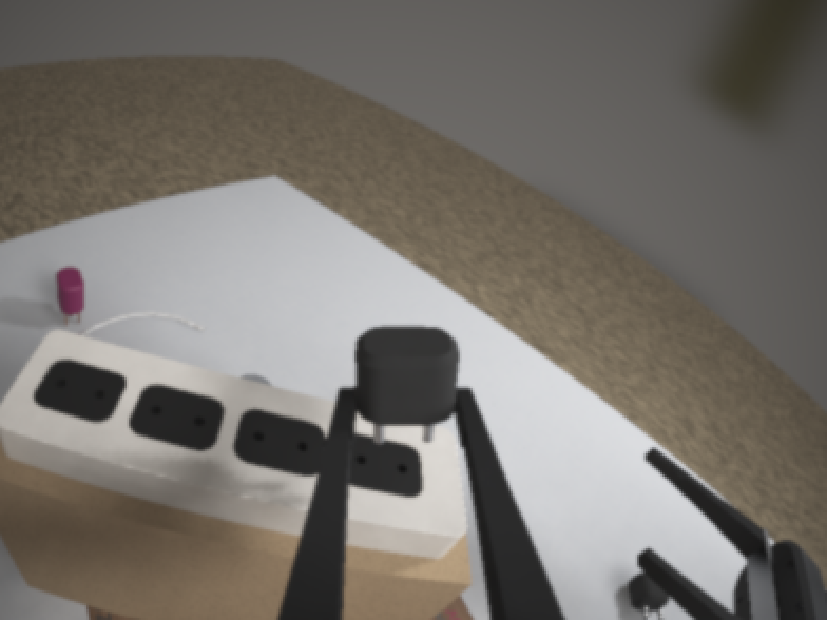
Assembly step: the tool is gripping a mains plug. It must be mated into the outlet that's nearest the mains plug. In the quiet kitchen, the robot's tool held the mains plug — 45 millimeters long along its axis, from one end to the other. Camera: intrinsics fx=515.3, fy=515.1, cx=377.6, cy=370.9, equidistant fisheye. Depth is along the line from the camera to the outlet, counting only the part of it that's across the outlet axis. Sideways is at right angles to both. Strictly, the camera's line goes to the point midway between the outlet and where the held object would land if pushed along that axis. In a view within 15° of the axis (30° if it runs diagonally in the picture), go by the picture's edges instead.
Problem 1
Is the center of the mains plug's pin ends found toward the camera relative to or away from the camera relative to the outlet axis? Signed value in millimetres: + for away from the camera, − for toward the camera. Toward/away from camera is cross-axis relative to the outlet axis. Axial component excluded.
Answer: -7.4
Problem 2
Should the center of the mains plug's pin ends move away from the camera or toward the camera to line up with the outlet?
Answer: away
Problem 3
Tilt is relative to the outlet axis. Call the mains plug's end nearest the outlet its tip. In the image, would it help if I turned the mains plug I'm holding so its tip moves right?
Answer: No
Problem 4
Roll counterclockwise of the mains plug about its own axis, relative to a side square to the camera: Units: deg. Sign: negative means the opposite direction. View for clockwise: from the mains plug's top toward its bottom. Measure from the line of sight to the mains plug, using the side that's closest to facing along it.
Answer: +4
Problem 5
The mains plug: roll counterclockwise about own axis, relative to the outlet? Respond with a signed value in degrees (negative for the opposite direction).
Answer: -1
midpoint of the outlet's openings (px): (381, 464)
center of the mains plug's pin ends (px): (403, 440)
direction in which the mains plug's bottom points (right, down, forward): [0.00, 0.83, 0.56]
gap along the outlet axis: 26.2 mm
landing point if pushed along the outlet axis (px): (381, 478)
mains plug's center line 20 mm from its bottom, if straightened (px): (423, 406)
